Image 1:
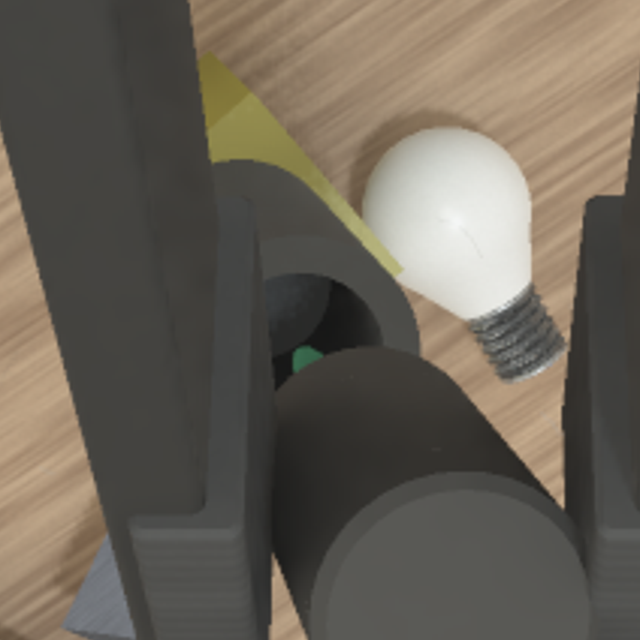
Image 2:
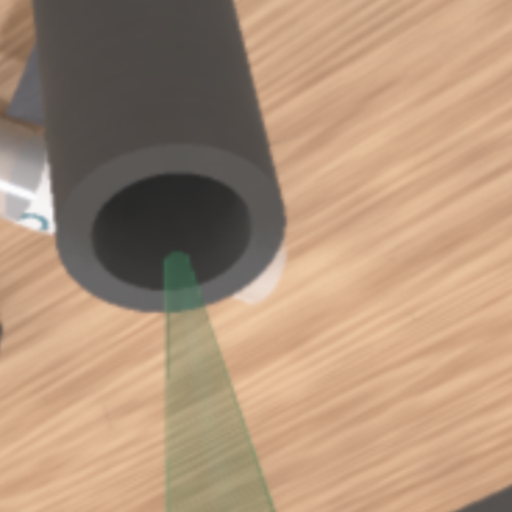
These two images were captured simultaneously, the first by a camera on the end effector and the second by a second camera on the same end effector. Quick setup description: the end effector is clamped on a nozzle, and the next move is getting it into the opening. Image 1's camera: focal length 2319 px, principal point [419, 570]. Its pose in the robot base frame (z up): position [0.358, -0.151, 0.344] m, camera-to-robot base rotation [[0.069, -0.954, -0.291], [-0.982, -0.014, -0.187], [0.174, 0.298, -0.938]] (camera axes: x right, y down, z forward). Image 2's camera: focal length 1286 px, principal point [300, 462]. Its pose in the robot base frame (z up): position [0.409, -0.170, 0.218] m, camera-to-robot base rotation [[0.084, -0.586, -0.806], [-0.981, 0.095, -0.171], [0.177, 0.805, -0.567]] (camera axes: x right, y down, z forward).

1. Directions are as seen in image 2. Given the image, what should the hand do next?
It's lined up and straight, so slide it straight in.
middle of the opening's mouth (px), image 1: [299, 358]
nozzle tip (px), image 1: [305, 358]
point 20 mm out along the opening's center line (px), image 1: [326, 403]
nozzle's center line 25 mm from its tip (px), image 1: [340, 417]
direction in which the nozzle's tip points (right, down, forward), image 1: [-0.17, -0.30, 0.94]
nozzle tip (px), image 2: [177, 259]
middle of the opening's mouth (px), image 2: [172, 234]
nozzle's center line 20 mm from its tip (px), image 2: [201, 407]
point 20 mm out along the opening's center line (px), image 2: [196, 375]
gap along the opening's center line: 4.9 mm
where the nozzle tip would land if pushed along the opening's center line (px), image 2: [171, 227]
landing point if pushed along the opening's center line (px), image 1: [298, 347]
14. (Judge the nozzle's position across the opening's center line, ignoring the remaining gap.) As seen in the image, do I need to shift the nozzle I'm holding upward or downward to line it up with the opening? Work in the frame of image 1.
downward
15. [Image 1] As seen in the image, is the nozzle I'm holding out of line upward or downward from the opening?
upward
